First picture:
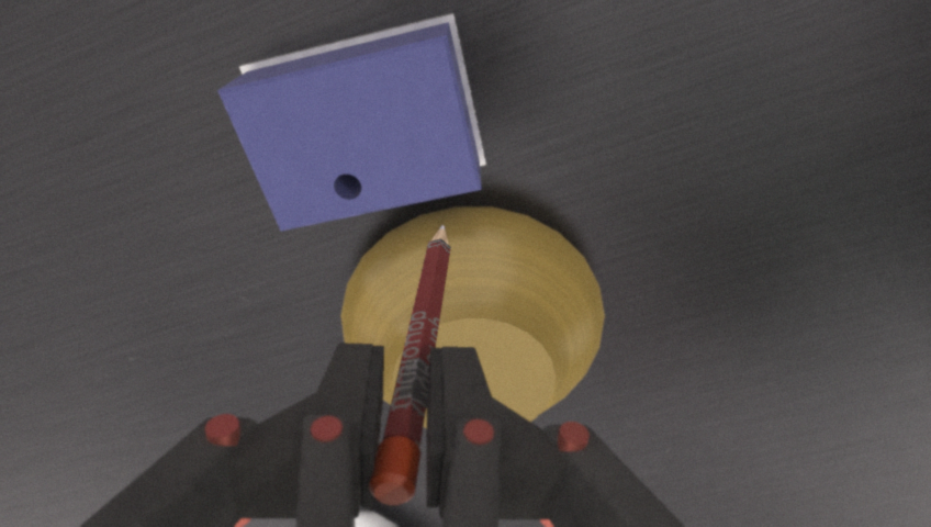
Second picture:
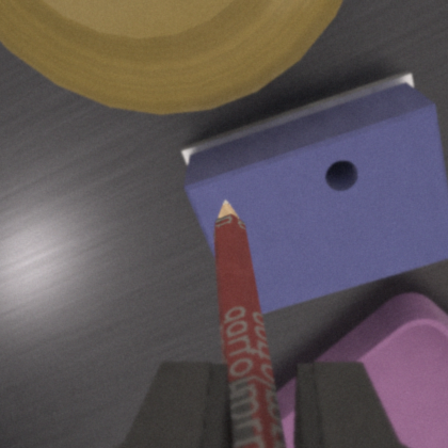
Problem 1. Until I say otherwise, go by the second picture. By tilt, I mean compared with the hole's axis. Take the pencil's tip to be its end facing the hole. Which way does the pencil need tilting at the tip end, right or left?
Right
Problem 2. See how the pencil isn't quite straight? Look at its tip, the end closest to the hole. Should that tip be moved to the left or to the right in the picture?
Right
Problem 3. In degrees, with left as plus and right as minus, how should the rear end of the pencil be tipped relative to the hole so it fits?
+3°
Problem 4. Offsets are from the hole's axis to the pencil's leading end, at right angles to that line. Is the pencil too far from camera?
No
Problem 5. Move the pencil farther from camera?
Yes
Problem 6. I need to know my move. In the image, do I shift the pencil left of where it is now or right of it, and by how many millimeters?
Right of it, 30.4 mm
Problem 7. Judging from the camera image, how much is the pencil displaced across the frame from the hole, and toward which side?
30.4 mm toward the left
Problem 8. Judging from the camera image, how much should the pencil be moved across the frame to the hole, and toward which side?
30.4 mm toward the right
